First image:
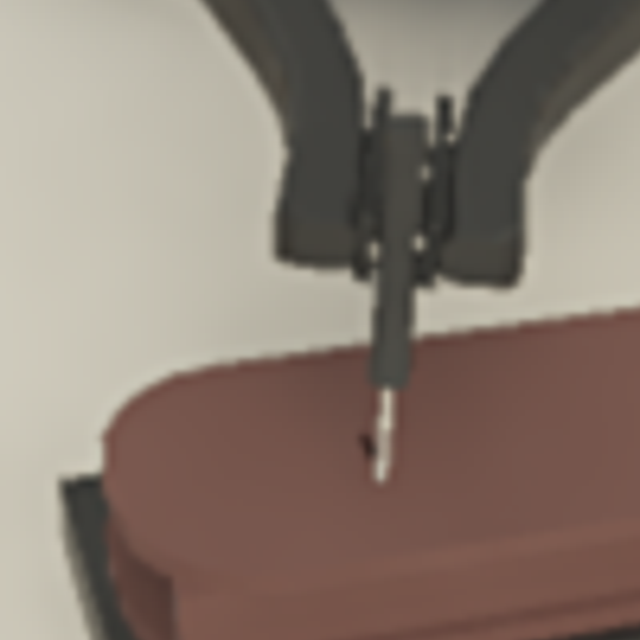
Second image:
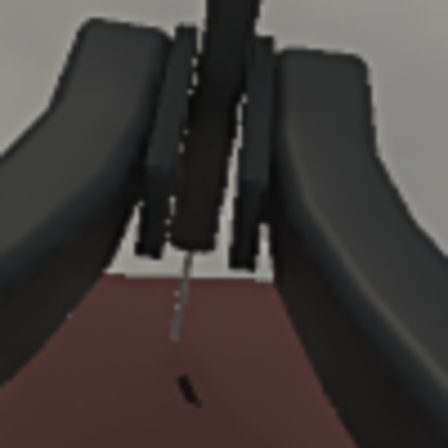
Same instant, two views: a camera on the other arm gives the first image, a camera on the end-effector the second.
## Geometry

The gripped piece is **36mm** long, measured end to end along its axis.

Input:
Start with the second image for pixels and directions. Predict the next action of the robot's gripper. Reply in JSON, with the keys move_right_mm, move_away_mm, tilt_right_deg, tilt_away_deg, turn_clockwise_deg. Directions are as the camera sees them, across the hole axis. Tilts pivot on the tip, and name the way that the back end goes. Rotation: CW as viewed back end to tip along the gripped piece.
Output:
{"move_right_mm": 2.0, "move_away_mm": -6.5, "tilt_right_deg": 2, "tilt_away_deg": 5, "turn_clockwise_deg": -19}
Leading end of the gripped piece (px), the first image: [382, 471]
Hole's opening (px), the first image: [368, 445]
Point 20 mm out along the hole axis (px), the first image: [371, 269]
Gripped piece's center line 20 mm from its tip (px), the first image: [396, 282]
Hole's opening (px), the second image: [187, 390]
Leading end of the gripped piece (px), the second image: [176, 328]
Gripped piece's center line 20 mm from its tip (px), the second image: [209, 137]
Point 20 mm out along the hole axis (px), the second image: [235, 188]
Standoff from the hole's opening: 1.7 mm
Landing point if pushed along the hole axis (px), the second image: [172, 343]
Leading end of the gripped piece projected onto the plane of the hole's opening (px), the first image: [381, 485]

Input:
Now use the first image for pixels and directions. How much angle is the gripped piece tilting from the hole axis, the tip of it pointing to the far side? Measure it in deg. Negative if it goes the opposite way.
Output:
-5.1

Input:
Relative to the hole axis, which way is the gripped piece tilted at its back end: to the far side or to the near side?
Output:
Far side

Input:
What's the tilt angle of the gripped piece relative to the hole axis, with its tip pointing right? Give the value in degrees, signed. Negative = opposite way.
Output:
-2.6

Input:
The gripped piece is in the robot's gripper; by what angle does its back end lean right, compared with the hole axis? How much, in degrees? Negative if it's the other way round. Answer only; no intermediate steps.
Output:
2.6

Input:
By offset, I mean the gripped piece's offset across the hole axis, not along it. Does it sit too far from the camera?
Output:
No.

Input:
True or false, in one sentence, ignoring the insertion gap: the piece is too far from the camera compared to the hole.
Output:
False, it is not too far from the camera.
